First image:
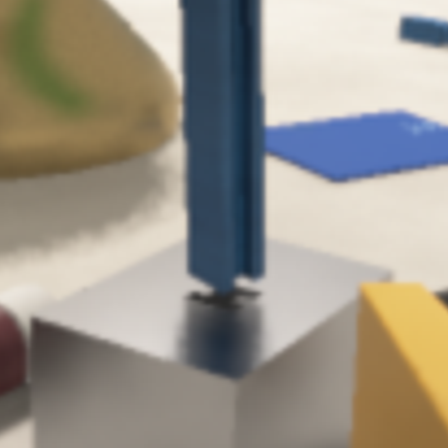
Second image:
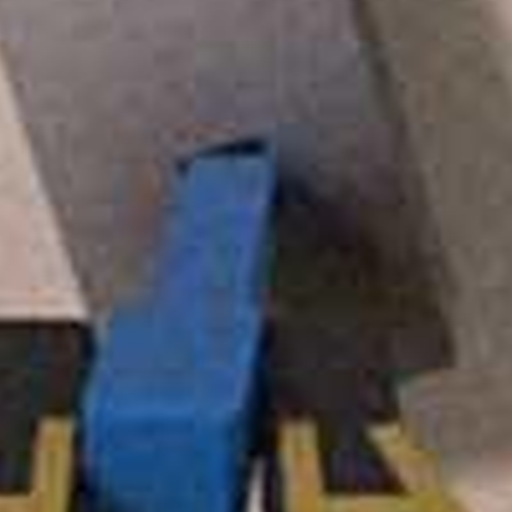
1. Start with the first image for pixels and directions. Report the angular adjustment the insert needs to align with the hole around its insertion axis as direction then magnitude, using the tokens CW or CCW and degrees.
CCW 19
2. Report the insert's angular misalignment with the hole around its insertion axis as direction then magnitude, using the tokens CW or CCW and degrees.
CW 19
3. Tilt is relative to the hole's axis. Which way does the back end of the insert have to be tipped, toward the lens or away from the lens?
Away from the lens
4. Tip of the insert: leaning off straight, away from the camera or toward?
Away
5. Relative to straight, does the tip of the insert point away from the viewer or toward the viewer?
away
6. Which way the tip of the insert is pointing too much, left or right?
It points too much to the right.
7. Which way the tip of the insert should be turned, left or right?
It should be turned to the left.
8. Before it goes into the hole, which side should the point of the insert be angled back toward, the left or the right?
It should be angled back toward the left.
